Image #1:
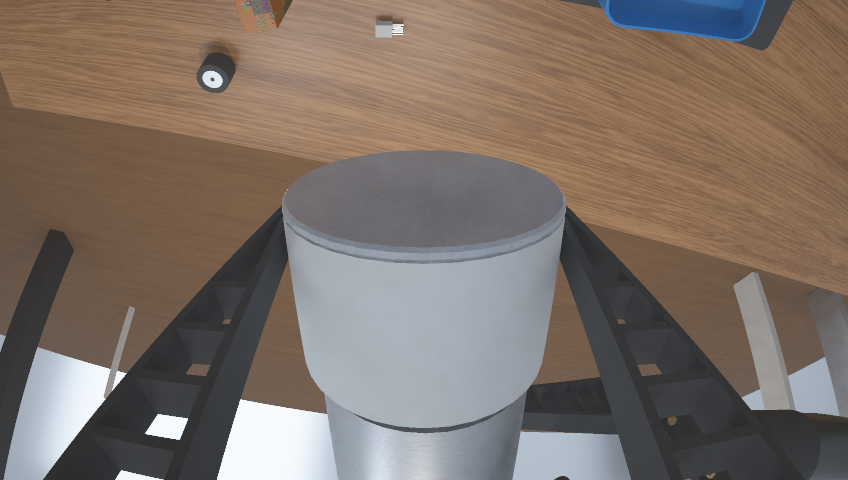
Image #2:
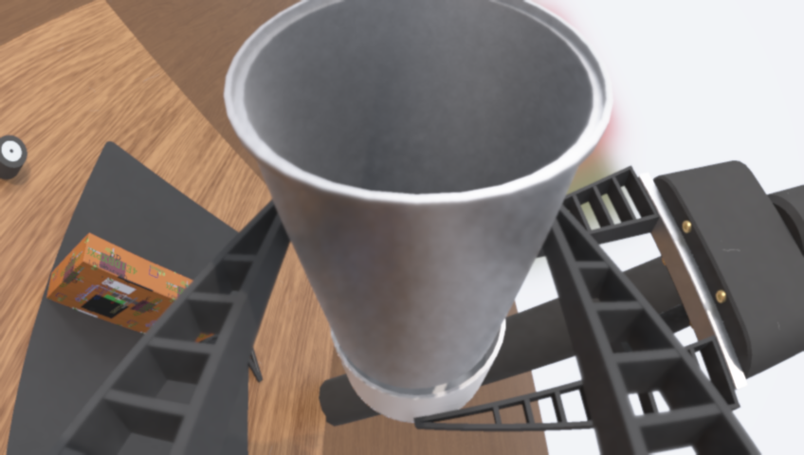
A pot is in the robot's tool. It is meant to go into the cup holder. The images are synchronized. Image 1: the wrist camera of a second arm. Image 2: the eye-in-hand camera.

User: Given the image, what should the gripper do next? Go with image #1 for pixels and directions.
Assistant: Shift the pot 0.9 mm towards the camera. Then guide it straight in.
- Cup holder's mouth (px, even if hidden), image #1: (424,340)
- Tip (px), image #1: (425,354)
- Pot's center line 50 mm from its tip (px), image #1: (425,470)
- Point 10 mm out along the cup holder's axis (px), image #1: (424,370)
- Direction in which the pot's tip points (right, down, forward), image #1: [0.00, -0.90, -0.43]
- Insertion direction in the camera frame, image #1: [0.00, -0.90, -0.43]
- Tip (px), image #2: (415,307)
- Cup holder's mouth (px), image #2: (417,312)
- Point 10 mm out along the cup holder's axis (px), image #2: (418,299)
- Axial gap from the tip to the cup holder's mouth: 5.2 mm
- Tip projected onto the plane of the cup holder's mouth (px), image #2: (414,314)
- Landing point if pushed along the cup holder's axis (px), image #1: (425,337)
